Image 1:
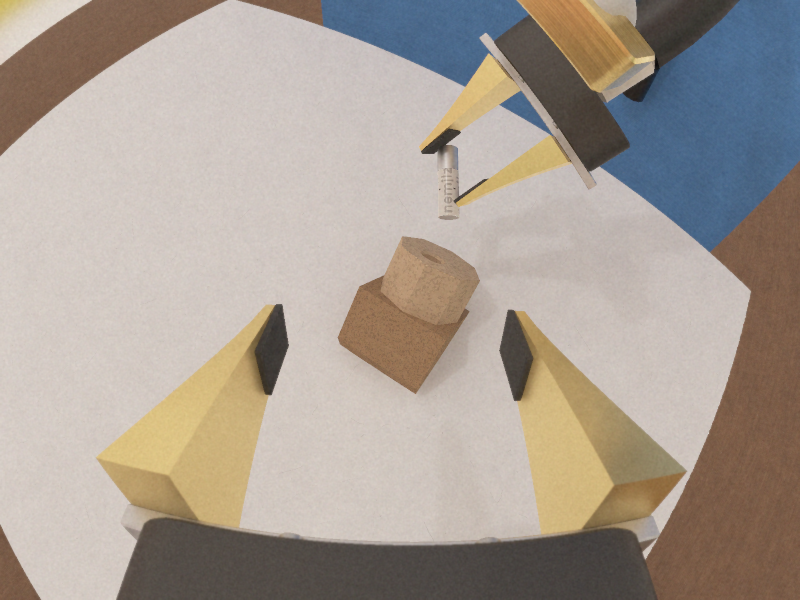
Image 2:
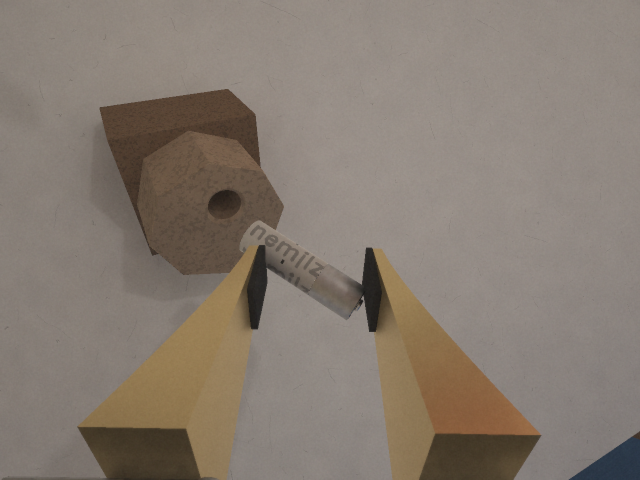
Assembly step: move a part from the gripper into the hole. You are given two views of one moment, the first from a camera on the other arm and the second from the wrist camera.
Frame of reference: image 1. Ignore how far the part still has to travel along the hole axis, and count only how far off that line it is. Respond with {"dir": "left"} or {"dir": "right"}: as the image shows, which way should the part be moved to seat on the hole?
{"dir": "right"}
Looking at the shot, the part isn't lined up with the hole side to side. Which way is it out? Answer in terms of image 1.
Left
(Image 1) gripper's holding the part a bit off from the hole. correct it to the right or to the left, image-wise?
to the right
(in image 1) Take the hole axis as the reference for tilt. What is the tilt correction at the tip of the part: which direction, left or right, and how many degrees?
Left, 26°
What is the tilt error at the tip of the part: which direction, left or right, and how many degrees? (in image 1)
Right, 26°
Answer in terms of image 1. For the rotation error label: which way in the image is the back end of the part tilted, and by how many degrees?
Left, 26°
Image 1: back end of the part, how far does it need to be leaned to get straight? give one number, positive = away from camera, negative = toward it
-24°
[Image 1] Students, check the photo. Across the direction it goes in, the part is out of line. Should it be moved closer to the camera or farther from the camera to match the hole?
Farther
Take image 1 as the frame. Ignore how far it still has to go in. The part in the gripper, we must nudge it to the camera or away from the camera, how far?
Away from the camera, 5 mm.
